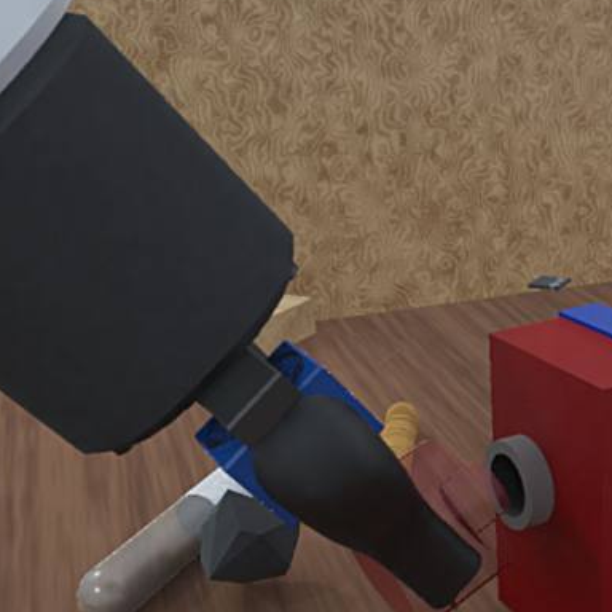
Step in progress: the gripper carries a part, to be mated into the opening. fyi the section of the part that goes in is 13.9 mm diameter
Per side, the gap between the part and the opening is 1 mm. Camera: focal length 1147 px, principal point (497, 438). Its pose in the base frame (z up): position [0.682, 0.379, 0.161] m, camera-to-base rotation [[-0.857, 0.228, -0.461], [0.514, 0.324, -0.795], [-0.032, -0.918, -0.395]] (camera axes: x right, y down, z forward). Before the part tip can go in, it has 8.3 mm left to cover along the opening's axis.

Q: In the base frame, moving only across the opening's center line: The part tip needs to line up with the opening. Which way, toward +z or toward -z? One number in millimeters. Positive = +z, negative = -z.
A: -5.1
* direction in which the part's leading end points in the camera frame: [0.77, -0.56, 0.31]
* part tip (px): (491, 484)
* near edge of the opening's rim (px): (522, 481)
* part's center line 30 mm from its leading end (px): (386, 563)
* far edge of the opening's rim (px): (492, 489)
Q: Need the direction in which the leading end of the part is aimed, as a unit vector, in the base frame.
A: [-0.93, -0.04, 0.37]
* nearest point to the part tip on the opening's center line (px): (476, 494)
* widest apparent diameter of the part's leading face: 58 px
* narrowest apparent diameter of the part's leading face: 16 px
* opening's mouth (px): (507, 485)
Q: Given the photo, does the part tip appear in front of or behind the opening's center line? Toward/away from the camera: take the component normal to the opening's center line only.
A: in front
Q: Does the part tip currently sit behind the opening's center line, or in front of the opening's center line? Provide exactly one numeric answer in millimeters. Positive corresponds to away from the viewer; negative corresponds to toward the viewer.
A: -8.6
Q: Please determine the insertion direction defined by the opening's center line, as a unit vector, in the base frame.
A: [-1.00, 0.00, 0.00]
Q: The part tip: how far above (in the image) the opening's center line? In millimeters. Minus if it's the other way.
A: 1.1
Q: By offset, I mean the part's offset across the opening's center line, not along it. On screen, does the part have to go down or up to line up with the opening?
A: Down
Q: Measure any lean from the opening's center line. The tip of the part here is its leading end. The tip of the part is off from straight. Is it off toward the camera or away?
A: toward
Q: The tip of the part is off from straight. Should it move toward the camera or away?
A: away
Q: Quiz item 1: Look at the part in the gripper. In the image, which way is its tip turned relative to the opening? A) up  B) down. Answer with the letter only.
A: A
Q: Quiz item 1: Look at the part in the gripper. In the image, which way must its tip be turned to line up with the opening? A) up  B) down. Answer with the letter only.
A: B
